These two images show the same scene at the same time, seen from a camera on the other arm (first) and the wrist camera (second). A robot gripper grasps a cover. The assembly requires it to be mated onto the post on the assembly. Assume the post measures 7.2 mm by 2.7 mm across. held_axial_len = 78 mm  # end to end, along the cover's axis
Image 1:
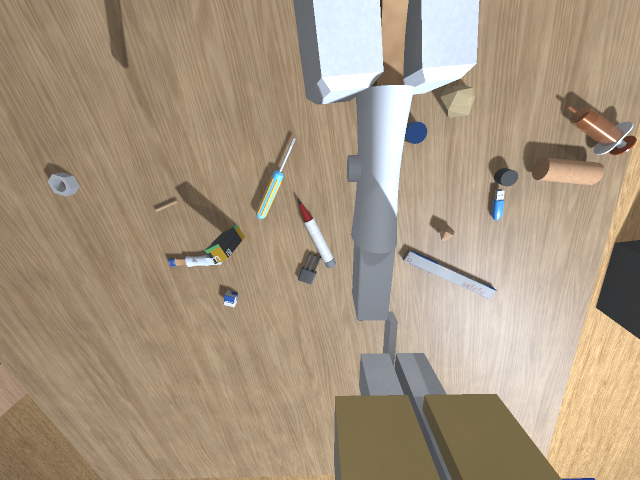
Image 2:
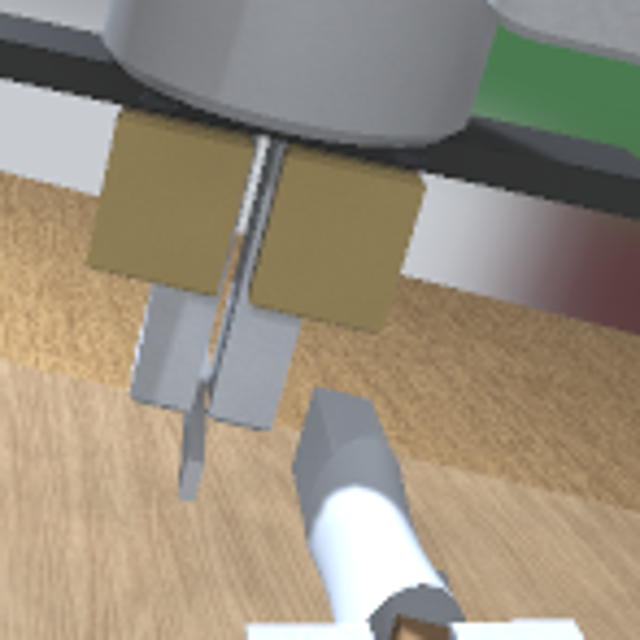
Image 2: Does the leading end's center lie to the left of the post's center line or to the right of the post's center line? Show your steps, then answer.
Leading end at (330, 434), post at (190, 481)
Gap along the axis ≈ 18.1 mm
Pushed straight on, it lands at (321, 365)
Its miss has a component of 133.4 px to the right
Scale that way ≈ 6.84 px/mm
Offset = 133.4 / 6.84 = 19.5 mm
So: Right
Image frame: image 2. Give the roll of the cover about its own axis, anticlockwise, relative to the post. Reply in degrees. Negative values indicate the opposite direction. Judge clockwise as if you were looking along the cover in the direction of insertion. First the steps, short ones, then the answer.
Across its leading end, its midline runs from (301, 427) to (359, 441)
Matched to the post, that would run from (301, 428) to (359, 441)
So it's rolled about 1° clockwise
So: -1
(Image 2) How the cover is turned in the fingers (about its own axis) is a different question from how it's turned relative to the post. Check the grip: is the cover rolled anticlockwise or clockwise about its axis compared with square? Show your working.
Across its leading end, its midline runs from (301, 427) to (359, 441)
Square in the fingers, that would run from (301, 433) to (360, 435)
So it's rolled about 14° clockwise
So: Clockwise
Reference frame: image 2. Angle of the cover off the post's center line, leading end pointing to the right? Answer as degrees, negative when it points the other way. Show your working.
Leading end at (330, 434)
30 mm back along its center line: (368, 554)
If it were straight, that would be at (352, 590)
The difference has a component of 16.2 px to the right
At about 9.78 px/mm, that's 16.2 / 9.78 = 1.7 mm
Its rear end leans asin(1.7 / 30) = 3° that way, so its leading end points to the left
So: -3
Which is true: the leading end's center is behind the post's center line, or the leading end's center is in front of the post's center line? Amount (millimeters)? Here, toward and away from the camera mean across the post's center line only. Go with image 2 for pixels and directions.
In front, 19.7 mm
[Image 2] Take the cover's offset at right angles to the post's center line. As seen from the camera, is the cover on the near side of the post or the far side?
near
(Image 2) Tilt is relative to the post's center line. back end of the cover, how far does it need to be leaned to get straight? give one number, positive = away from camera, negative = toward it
+8°
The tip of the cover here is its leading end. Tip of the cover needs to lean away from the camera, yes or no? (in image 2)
No
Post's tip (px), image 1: (391, 316)
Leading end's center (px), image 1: (368, 305)
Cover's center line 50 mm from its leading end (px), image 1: (383, 91)
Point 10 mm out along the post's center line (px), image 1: (393, 291)
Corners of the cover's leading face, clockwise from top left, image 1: (351, 292), (378, 292), (388, 321), (356, 321)
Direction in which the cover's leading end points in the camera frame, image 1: [0.02, 0.91, 0.41]
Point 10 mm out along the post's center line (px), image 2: (188, 522)
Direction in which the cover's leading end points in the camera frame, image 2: [0.08, -0.17, 0.98]
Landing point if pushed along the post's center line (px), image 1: (365, 363)
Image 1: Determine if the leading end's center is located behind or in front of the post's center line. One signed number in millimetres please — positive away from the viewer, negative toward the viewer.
-26.8
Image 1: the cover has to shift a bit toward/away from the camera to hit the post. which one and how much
away, 26.8 mm
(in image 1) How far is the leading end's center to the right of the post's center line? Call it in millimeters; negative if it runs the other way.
-7.1
